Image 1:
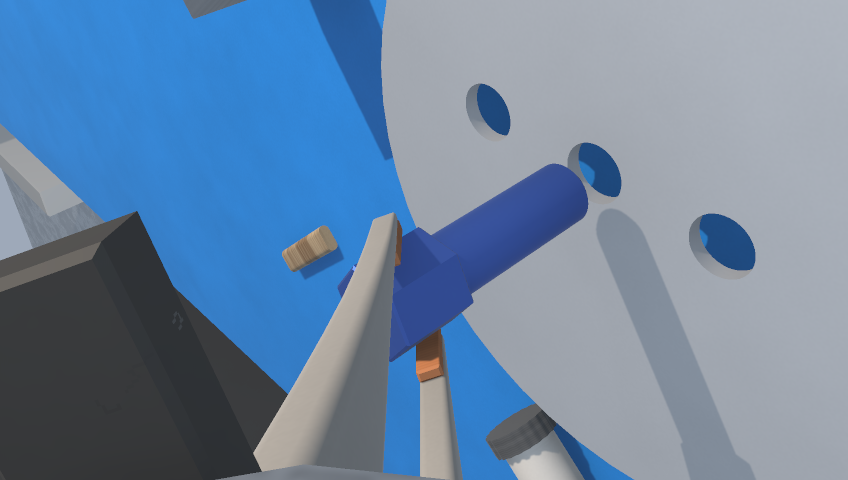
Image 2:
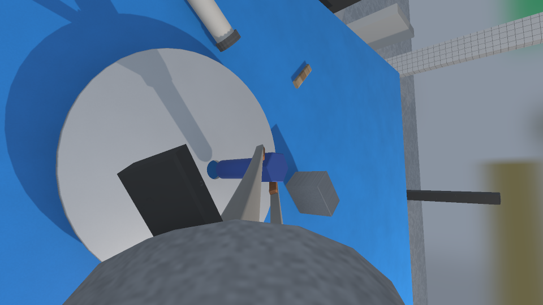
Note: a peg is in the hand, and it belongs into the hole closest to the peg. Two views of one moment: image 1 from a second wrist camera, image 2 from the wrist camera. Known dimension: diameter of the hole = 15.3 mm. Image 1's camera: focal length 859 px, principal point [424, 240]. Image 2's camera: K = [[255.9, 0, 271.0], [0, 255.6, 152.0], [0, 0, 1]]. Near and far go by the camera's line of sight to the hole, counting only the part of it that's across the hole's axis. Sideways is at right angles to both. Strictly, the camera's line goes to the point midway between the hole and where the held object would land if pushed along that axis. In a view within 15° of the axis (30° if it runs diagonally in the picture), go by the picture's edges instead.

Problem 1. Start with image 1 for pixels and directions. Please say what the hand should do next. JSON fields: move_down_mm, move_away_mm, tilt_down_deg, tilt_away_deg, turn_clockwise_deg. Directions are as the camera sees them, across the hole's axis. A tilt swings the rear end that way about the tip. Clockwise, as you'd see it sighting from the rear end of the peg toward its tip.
{"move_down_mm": 0.1, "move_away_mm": 0.0, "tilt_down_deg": 0, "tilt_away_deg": 0, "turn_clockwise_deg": 0}
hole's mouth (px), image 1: [593, 173]
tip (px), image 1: [566, 190]
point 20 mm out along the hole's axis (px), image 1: [535, 211]
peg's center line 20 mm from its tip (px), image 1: [504, 230]
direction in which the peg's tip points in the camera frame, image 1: [0.73, -0.44, 0.52]
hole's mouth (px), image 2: [215, 169]
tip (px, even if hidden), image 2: [222, 169]
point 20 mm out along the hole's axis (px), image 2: [231, 169]
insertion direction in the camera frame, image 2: [-0.74, 0.07, 0.67]
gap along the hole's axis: 9.6 mm
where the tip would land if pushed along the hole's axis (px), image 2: [215, 169]
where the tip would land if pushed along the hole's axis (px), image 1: [593, 173]
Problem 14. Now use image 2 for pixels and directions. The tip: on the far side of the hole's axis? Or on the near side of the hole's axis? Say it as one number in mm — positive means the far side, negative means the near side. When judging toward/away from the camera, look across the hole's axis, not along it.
0.0
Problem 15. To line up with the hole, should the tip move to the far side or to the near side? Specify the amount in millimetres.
0.0 mm
